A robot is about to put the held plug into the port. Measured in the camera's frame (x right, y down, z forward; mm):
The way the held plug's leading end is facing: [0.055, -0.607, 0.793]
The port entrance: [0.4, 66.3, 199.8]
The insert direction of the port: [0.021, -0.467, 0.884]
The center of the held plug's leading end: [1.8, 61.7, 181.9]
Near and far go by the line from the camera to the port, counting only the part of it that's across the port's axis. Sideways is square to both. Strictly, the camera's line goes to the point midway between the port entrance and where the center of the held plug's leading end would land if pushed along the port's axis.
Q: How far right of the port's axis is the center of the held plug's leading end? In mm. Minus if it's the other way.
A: 1.5

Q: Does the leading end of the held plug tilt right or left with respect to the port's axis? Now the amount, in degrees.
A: Right, 2°

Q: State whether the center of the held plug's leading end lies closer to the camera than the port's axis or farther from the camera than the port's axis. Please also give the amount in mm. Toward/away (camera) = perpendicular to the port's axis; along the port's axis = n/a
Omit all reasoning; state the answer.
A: Closer, 12.5 mm

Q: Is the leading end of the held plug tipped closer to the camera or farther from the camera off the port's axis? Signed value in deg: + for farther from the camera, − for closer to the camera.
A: -10
